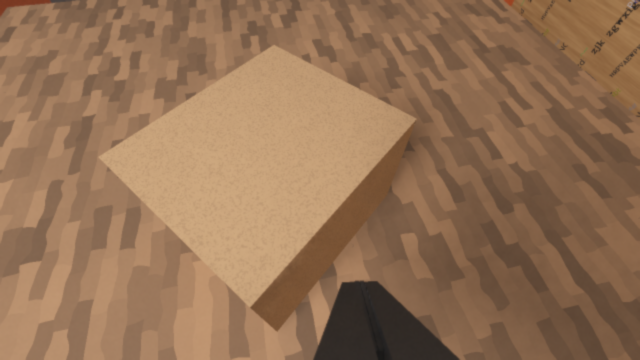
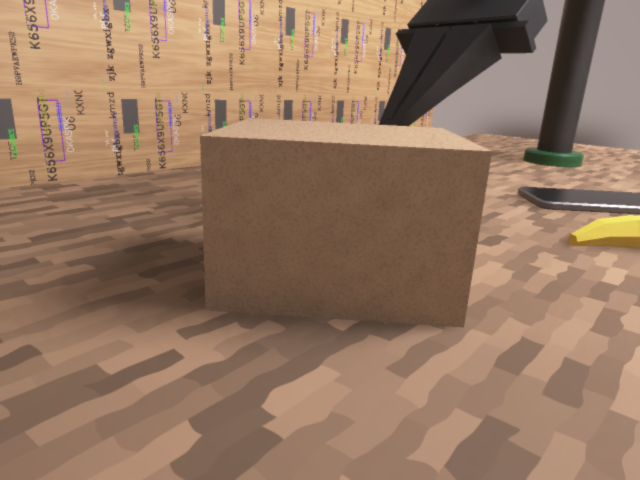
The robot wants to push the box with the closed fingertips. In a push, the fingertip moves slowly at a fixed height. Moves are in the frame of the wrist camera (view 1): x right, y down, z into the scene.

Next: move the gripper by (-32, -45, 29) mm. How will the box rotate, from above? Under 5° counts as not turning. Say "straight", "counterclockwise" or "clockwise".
straight

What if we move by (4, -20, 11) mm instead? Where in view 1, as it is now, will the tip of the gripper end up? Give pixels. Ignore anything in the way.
(365, 234)

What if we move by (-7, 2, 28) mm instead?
(337, 271)
